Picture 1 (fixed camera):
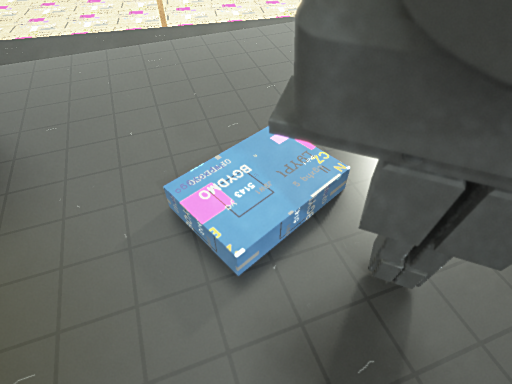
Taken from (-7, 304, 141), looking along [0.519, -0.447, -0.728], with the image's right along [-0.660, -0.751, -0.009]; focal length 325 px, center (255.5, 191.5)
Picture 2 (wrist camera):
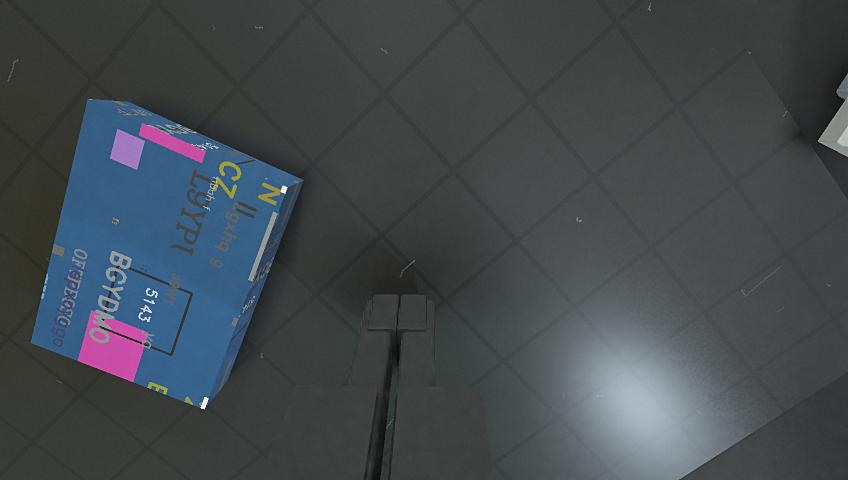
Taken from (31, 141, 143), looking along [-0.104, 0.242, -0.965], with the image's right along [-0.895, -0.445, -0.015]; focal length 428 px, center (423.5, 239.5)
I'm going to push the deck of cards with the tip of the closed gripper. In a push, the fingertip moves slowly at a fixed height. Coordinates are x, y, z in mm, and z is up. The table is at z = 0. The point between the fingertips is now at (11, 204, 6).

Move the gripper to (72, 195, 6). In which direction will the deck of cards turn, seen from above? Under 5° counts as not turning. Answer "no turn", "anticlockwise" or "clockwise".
anticlockwise

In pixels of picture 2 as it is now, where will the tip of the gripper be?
(244, 218)

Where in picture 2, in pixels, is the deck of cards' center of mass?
(167, 261)

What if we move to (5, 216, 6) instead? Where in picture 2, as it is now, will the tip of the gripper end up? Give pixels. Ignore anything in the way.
(402, 352)

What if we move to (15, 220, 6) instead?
(370, 348)

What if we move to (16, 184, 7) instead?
(411, 262)

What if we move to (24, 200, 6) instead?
(371, 291)
